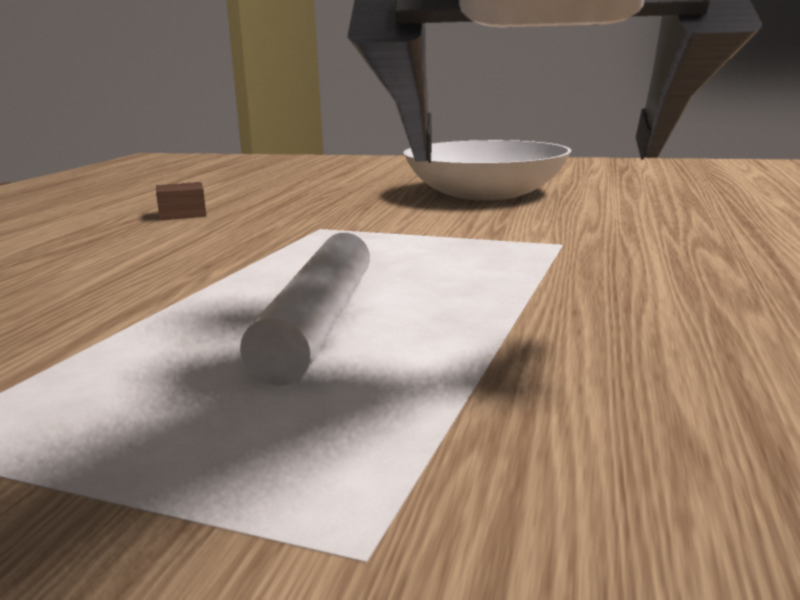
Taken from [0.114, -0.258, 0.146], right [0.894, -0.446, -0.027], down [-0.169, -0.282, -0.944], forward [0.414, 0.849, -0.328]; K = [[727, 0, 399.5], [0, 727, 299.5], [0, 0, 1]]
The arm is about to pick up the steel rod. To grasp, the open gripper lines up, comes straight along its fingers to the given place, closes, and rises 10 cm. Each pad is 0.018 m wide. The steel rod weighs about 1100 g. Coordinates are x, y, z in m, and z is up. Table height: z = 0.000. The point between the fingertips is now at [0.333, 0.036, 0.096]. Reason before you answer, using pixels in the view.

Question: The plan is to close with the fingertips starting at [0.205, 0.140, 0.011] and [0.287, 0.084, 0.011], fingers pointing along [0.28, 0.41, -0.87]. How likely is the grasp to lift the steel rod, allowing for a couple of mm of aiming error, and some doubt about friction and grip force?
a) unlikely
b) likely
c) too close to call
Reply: Open fingertips: [238, 299] and [409, 302]
Their height above the table: 0.011 m
Way in: clear.
The fingers overlap it by 0.031 m from their tips.
Width at the pads: 0.032 m
Once gripped, the pads press on it head-on.
Weight: about 1100 g
Center of mass: [316, 295]
The pads can hold that.
Answer: b
